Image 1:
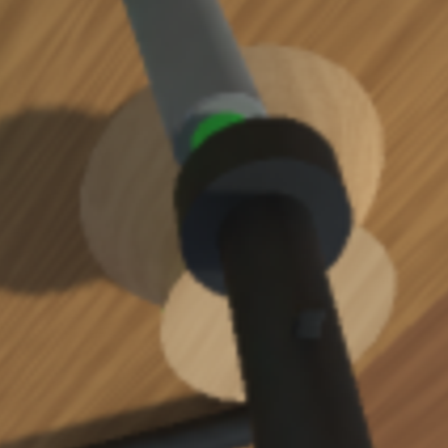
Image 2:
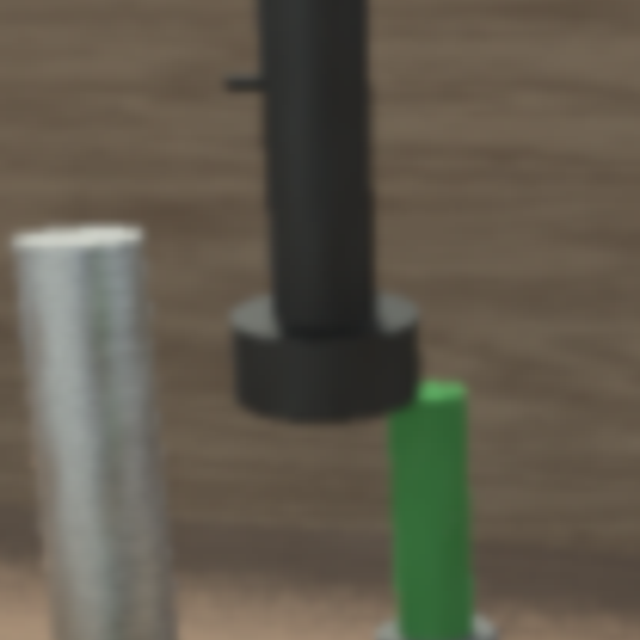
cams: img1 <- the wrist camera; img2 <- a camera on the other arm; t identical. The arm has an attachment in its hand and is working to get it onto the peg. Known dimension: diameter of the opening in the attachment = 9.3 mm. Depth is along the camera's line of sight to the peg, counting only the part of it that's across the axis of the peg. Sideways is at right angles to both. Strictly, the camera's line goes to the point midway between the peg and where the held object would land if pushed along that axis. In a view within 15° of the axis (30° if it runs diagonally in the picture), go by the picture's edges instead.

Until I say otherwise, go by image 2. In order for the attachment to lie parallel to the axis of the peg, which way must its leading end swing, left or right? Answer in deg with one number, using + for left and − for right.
-1

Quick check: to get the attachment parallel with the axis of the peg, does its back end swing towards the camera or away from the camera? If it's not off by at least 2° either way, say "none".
away

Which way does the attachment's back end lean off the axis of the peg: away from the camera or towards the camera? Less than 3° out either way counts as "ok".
towards

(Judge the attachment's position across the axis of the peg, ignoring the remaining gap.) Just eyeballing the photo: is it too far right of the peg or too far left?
It's too far left.

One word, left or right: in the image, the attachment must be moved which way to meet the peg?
right

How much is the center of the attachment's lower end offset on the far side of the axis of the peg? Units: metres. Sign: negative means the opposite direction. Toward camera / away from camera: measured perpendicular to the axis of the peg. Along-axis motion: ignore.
-0.006

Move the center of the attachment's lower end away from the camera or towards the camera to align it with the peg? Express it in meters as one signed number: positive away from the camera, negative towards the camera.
0.006
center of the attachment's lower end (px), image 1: (255, 188)
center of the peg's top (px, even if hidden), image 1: (267, 258)
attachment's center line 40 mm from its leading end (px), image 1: (304, 411)
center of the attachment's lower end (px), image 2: (328, 396)
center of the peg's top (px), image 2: (425, 391)
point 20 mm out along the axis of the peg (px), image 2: (418, 213)
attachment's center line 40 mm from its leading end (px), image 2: (312, 22)
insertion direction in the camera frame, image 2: [0.03, 0.96, 0.29]
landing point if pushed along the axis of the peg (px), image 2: (328, 405)
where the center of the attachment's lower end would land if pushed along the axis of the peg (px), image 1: (253, 183)

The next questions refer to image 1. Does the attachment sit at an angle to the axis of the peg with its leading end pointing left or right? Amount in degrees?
right, 5°
